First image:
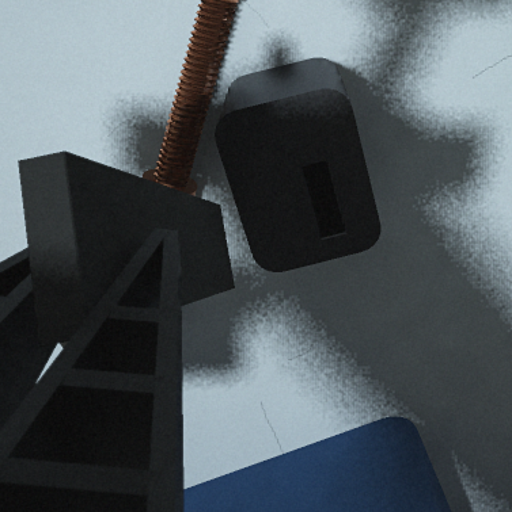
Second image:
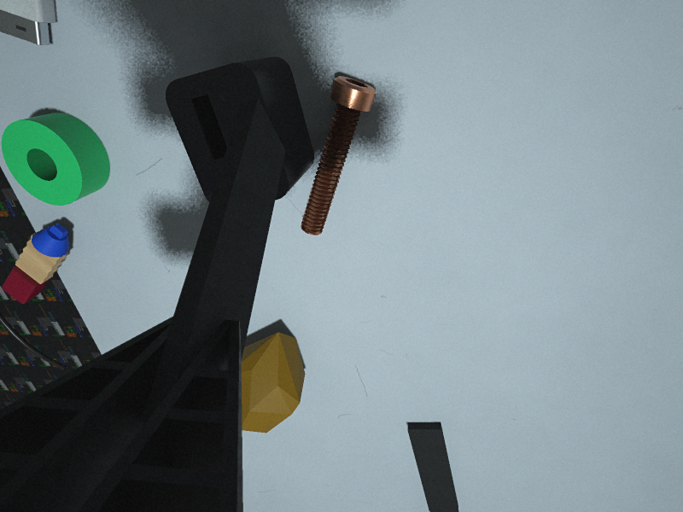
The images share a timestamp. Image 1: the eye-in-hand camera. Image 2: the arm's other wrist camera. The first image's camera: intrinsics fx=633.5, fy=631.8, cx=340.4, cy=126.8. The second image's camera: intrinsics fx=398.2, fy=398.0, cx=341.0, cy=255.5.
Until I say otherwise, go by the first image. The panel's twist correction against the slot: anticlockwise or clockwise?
The twist correction is anticlockwise.
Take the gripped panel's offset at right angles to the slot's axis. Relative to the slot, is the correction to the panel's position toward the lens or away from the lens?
Toward the lens
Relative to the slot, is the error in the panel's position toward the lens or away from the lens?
Away from the lens
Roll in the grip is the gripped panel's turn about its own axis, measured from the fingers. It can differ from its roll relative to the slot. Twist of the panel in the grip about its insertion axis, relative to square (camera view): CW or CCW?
CCW
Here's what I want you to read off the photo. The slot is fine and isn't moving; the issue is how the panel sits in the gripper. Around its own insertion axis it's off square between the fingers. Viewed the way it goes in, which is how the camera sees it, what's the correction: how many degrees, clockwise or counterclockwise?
16 degrees clockwise
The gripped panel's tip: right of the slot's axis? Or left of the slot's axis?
Left
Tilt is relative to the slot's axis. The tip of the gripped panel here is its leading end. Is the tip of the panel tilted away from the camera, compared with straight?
Yes
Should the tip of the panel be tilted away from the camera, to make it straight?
No
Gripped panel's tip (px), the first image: (216, 248)
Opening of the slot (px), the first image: (324, 200)
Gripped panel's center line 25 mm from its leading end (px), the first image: (194, 248)
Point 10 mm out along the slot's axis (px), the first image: (326, 216)
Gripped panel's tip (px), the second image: (265, 126)
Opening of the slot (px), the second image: (210, 128)
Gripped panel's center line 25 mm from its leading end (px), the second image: (250, 182)
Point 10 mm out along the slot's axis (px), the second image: (197, 134)
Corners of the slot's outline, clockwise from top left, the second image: (190, 99), (207, 94), (229, 156), (214, 159)
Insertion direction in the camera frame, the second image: [0.20, -0.48, 0.85]
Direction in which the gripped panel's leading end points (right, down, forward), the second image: [0.08, -0.85, 0.52]
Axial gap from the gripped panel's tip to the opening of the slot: 1.7 cm
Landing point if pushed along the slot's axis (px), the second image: (281, 117)
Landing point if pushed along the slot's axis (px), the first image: (222, 219)
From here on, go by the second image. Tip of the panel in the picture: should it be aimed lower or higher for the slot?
lower
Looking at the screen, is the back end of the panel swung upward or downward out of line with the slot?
downward
